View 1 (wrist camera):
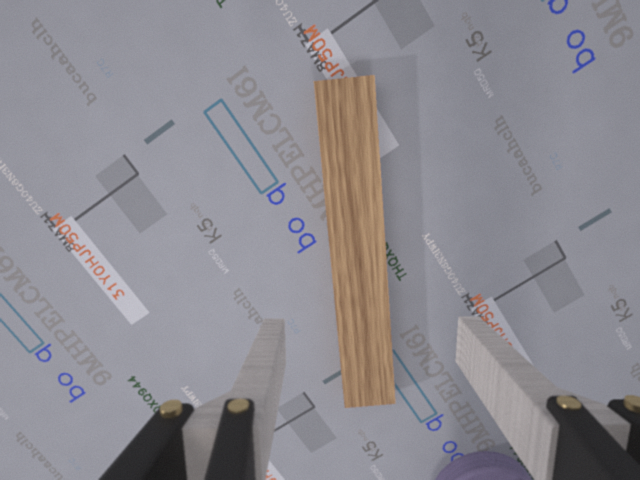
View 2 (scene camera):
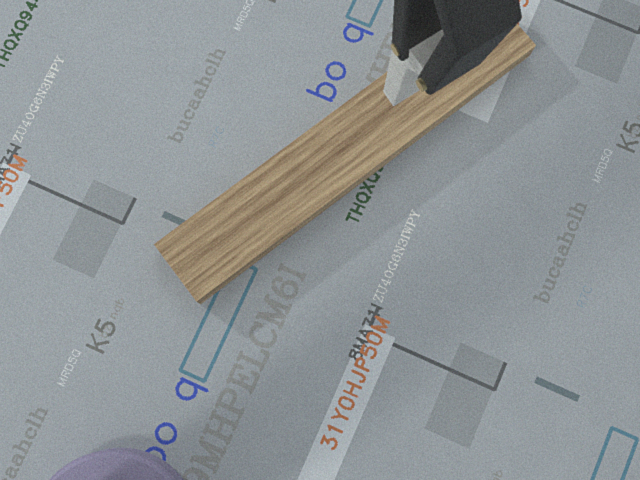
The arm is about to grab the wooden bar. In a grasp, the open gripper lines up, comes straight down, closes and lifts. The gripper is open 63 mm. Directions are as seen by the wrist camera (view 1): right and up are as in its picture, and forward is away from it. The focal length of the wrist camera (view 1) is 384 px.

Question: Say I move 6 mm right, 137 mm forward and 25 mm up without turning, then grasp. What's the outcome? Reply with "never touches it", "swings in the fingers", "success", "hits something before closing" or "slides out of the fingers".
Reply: never touches it

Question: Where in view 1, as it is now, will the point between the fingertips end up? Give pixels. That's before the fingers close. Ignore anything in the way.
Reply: (354, 257)

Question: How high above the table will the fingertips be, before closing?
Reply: 19 mm

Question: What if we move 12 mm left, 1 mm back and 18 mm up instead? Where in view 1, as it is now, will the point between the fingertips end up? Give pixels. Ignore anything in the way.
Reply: (337, 293)

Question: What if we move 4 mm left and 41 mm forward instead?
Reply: (350, 317)

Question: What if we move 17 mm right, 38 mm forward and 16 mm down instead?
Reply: (397, 353)

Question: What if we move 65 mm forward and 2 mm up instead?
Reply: (355, 304)

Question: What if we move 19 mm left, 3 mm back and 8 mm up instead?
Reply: (318, 321)

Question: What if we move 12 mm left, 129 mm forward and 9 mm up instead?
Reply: (330, 279)

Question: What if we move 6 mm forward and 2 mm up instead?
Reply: (368, 332)

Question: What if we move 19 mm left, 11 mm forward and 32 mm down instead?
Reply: (319, 414)
